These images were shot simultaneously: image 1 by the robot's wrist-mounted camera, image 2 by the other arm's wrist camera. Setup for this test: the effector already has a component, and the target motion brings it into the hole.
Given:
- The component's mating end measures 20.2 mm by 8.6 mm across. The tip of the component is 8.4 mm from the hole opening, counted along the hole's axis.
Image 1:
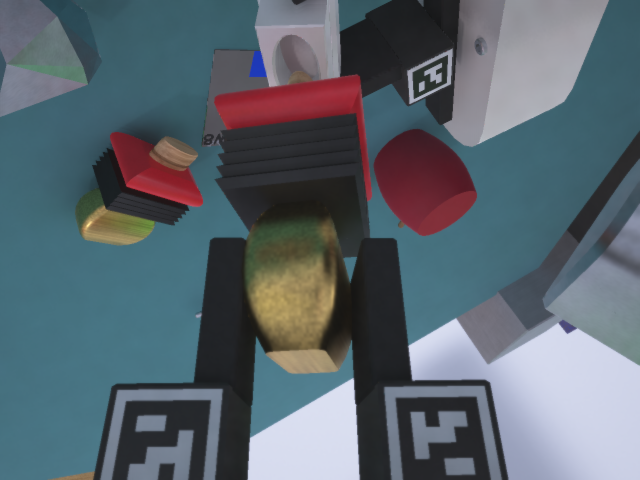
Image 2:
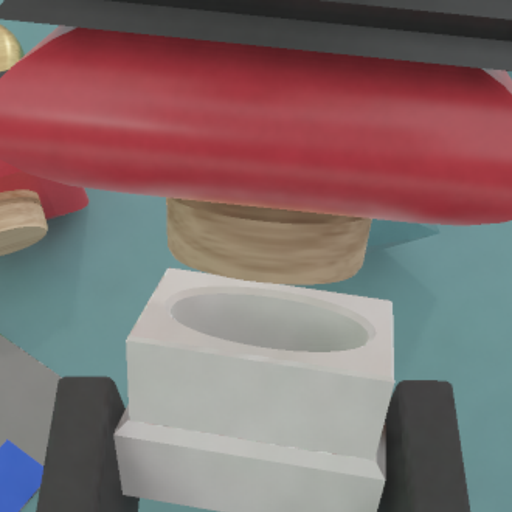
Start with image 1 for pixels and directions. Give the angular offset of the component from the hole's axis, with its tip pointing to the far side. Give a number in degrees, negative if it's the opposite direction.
1

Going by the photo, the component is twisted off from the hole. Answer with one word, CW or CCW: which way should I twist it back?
CW

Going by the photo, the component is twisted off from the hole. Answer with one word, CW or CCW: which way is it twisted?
CCW

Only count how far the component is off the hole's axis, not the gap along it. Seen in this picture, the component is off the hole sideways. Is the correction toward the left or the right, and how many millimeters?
Toward the left, 3.0 mm

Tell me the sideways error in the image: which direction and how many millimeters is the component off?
Right, 3.0 mm

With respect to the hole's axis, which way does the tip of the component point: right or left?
left

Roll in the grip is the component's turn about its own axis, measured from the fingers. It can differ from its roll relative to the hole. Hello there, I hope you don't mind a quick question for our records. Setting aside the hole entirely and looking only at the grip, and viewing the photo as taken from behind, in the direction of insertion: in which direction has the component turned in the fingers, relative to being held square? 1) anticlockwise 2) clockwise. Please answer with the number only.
1

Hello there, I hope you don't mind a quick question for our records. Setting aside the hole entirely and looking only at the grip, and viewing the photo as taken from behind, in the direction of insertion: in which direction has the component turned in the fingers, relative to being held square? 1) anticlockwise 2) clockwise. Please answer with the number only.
1

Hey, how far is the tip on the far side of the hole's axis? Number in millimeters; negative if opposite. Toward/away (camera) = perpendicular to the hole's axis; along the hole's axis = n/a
0.3
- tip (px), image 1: (305, 100)
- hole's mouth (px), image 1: (297, 74)
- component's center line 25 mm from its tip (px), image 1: (305, 180)
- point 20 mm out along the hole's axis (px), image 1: (289, 133)
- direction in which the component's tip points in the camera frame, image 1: [-0.02, -0.89, 0.46]
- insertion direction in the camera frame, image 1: [0.07, -0.89, 0.45]
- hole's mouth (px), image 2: (269, 316)
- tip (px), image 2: (264, 260)
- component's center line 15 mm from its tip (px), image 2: (277, 115)
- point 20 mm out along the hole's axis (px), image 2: (289, 140)
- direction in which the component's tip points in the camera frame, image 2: [-0.07, 0.75, 0.66]
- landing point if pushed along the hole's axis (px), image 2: (257, 328)
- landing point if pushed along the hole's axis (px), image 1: (308, 77)
